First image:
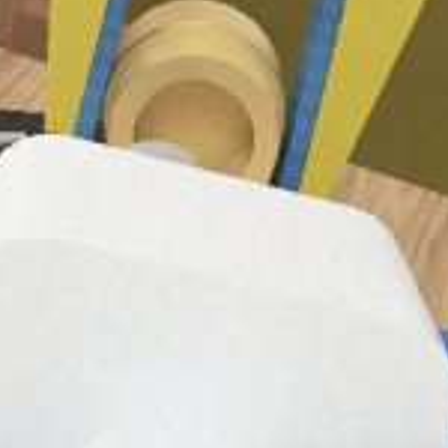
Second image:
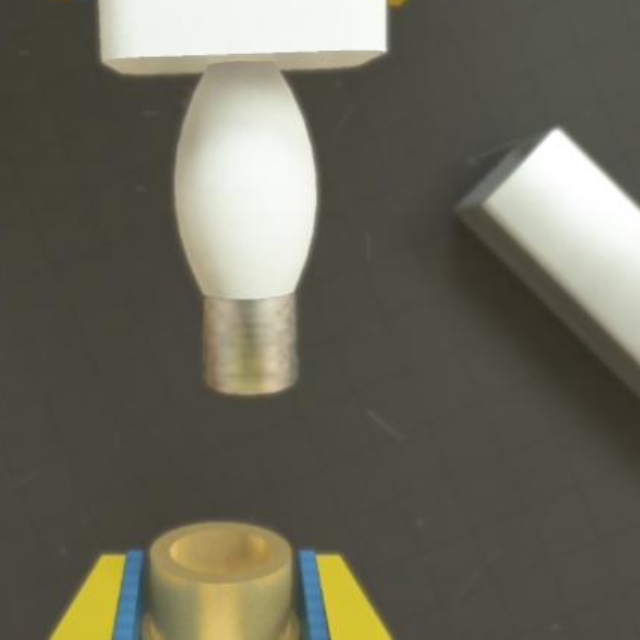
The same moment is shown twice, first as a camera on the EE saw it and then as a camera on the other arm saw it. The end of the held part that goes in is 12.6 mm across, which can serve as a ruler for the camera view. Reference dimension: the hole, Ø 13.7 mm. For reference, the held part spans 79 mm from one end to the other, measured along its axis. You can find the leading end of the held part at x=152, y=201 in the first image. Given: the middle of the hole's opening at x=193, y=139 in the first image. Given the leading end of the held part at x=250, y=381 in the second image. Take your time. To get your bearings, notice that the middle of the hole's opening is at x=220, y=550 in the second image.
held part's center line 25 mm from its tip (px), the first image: x=156, y=288
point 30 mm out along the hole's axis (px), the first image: x=193, y=226
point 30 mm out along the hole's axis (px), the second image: x=220, y=331
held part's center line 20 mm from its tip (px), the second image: x=246, y=233
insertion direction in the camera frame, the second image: [0.00, 1.00, 0.09]
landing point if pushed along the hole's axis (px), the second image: x=250, y=547
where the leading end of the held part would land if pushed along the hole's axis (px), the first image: x=157, y=136
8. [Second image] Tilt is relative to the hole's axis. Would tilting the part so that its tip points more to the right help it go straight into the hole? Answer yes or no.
no
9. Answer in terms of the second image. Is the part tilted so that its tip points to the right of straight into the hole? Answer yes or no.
yes
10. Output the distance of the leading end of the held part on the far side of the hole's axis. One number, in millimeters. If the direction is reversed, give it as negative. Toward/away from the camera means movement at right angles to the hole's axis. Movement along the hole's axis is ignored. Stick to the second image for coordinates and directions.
+0.9
